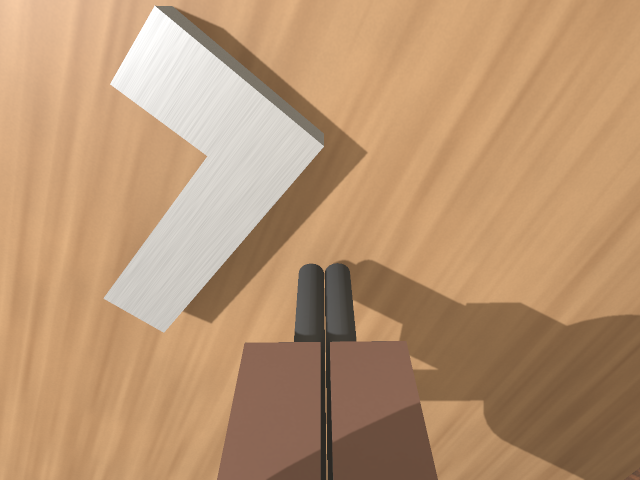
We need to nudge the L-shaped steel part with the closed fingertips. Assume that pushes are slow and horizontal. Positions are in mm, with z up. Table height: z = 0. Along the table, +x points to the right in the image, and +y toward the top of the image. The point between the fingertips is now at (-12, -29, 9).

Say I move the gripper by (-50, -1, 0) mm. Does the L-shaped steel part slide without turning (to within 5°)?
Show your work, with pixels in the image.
The push goes from (324, 277) to (173, 280).
In the image, it goes mostly left.
The center of mass is at (204, 189).
The push's line passes below the center of mass.
Pushing left, below the center of mass, turns it clockwise.
Answer: No.

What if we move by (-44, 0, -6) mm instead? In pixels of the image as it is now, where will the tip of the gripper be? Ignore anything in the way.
(196, 267)

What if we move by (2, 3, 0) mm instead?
(330, 270)
